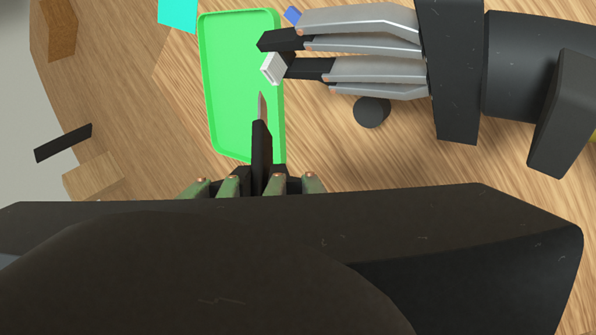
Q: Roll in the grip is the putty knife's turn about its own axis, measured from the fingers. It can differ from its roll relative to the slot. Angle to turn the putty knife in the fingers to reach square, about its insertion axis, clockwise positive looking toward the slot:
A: +15°
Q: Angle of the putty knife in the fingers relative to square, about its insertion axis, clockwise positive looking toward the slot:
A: -15°
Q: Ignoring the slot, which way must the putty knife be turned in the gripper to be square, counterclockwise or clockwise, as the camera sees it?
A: It must be turned clockwise in the gripper.
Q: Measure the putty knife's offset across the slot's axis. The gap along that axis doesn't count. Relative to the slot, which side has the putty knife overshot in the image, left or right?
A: Right
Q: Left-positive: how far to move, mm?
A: 2 mm
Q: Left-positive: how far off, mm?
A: -2 mm
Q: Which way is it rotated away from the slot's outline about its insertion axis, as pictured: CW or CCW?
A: CW
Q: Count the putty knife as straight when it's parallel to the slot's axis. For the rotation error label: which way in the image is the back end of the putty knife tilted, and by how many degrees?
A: Right, 18°
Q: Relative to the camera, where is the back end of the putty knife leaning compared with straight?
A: Toward the camera
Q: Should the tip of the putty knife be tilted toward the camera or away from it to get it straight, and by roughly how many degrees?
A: Toward the camera, 20°
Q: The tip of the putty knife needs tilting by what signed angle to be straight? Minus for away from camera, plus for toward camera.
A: +20°
